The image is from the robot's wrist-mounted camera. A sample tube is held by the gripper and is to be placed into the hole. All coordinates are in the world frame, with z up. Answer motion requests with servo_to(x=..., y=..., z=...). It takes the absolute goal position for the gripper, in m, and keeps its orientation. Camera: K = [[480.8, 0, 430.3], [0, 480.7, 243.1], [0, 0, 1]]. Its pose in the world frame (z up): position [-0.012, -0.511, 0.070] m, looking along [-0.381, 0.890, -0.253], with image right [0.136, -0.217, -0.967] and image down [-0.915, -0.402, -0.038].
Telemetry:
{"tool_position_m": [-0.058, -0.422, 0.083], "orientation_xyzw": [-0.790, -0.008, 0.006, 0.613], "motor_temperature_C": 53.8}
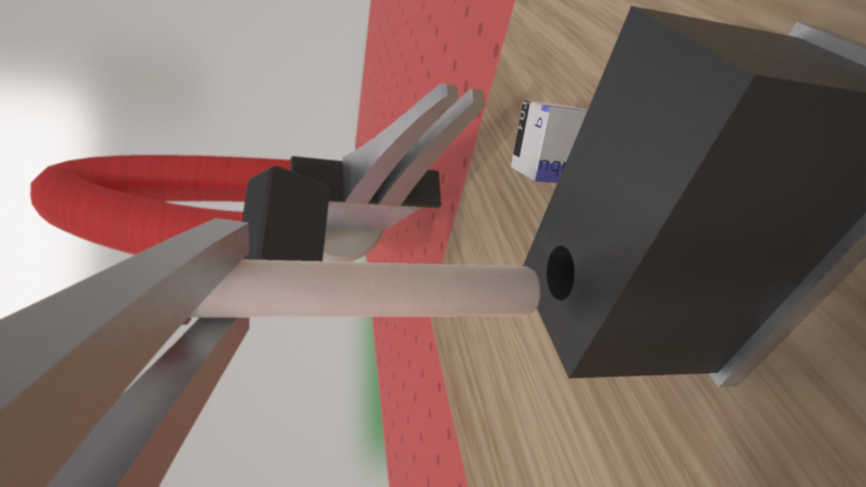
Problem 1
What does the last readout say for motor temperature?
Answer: 53.8 C
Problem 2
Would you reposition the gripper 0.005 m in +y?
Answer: servo_to(x=-0.058, y=-0.417, z=0.083)
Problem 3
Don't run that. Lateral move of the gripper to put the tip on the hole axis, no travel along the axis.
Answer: servo_to(x=-0.054, y=-0.422, z=0.083)
